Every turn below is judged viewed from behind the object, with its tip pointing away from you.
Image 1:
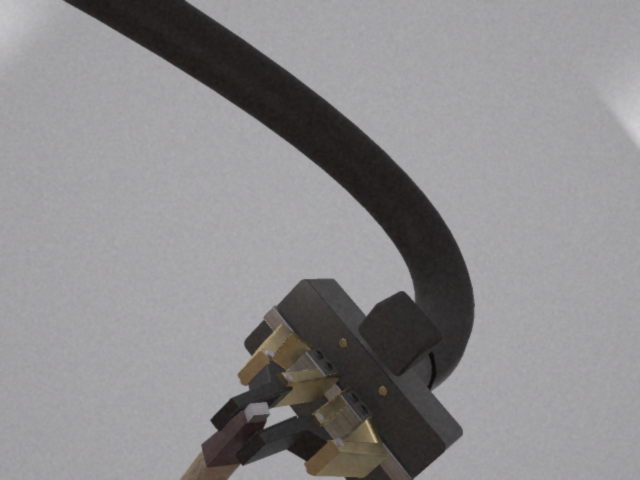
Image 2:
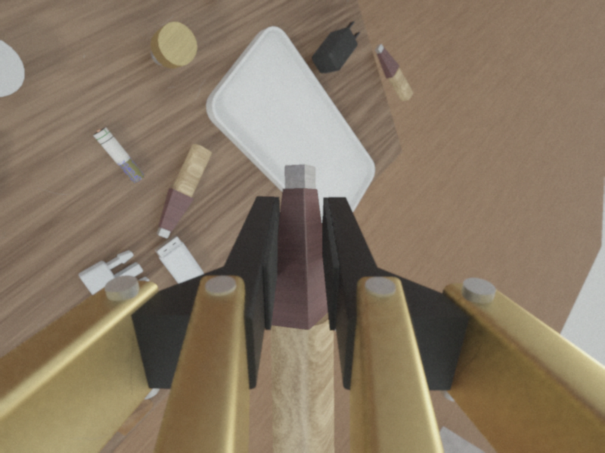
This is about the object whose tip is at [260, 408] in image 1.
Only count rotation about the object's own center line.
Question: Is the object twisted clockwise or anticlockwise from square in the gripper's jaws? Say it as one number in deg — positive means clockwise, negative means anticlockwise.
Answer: -21.9
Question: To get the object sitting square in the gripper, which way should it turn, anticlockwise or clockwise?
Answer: clockwise
